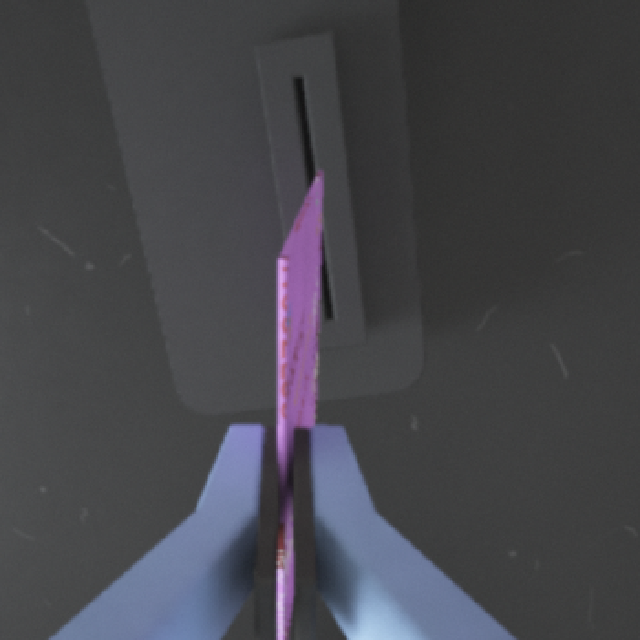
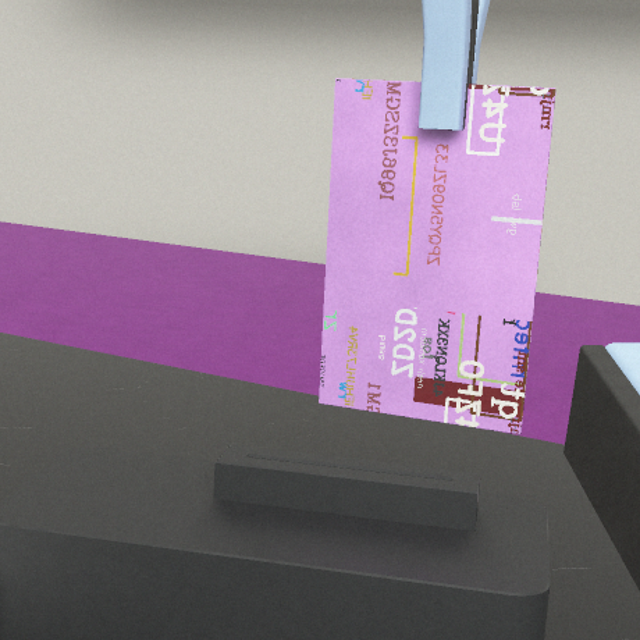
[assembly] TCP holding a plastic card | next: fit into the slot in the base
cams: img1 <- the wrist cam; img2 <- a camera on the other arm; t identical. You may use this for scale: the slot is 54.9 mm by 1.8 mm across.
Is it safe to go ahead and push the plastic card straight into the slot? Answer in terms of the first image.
No. Tilt the plastic card's rear end 3° to the right, pivoting on its tip. Twist it 9° anticlockwise, as seen from its rear end. Move the plastic card 0.7 mm to the left and 17.6 mm toward the top of the picture. Then guide it straight in.
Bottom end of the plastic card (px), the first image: (317, 298)
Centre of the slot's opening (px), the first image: (315, 206)
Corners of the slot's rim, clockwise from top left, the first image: (295, 80), (303, 78), (334, 317), (327, 318)
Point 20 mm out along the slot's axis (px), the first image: (315, 220)
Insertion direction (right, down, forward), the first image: [0.03, -0.43, 0.90]
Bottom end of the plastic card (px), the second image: (416, 418)
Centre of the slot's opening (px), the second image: (347, 466)
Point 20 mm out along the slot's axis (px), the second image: (352, 395)
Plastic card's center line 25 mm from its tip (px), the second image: (423, 326)
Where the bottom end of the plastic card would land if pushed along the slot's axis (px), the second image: (412, 476)
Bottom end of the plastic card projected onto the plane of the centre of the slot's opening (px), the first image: (317, 281)

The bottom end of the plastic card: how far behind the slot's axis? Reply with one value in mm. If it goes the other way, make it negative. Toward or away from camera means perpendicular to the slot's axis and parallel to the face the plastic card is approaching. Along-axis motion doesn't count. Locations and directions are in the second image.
-3.7

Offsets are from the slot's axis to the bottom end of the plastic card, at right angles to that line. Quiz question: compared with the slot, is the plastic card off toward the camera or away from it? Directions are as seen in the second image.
Toward it
